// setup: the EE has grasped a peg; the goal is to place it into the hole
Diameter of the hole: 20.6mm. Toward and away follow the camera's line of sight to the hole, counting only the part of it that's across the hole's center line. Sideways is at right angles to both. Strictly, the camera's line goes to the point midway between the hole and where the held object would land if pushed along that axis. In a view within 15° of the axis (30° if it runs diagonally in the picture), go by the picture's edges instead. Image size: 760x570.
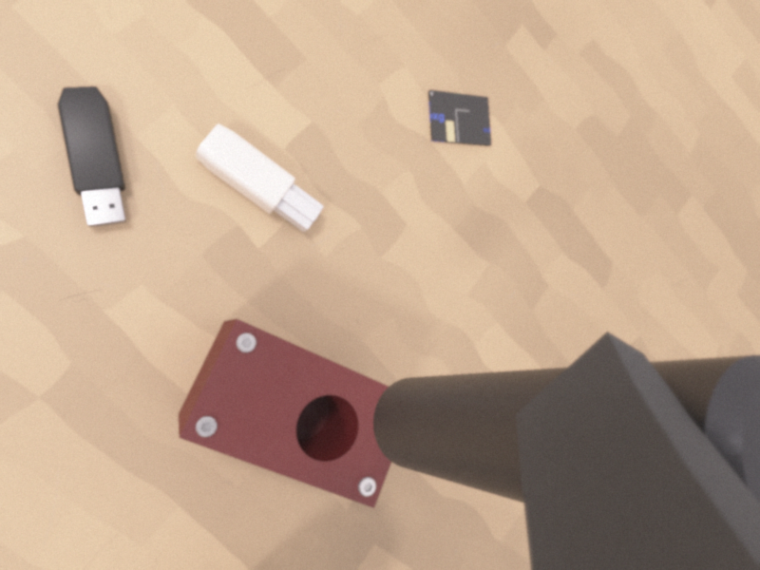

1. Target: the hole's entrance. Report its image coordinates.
[327, 427]

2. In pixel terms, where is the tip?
[410, 421]

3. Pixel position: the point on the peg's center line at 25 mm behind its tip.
[468, 428]

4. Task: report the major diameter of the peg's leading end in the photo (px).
72

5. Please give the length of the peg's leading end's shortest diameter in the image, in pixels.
62

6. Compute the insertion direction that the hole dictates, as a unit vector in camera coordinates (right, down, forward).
[-0.37, 0.10, 0.93]

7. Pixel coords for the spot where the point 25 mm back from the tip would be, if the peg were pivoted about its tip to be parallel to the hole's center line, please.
[466, 443]

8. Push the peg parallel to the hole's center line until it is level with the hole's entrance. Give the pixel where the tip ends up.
[344, 395]

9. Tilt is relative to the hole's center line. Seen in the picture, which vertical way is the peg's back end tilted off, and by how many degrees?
Up, 6°

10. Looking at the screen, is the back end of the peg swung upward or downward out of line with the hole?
upward
